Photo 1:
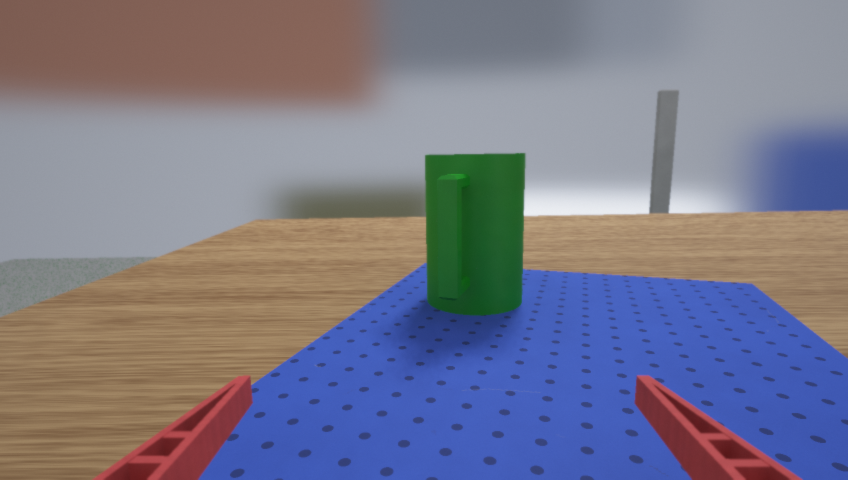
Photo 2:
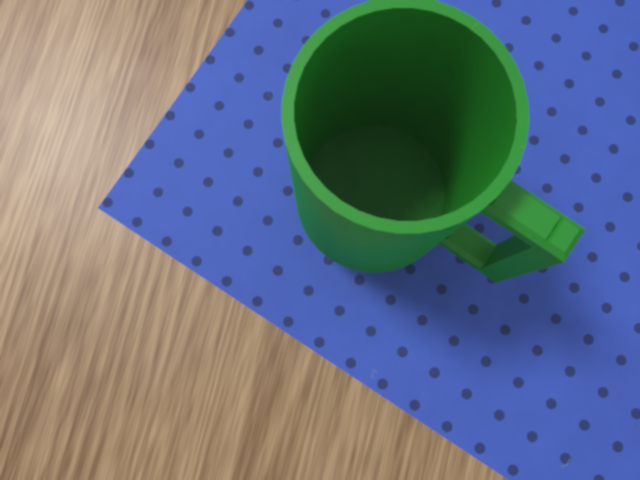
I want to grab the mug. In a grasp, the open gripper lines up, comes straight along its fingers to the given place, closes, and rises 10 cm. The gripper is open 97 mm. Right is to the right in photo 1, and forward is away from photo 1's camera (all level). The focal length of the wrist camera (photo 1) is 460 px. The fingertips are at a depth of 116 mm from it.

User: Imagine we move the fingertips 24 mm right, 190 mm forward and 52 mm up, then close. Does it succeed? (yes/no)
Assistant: no

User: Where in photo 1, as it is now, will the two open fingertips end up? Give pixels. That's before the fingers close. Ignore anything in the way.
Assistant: (391, 165) and (543, 163)

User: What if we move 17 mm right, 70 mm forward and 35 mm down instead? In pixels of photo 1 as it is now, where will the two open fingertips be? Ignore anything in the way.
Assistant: (359, 382) and (593, 382)

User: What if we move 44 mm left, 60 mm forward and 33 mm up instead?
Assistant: (186, 226) and (447, 223)

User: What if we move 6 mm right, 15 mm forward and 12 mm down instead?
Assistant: (294, 402) and (629, 403)
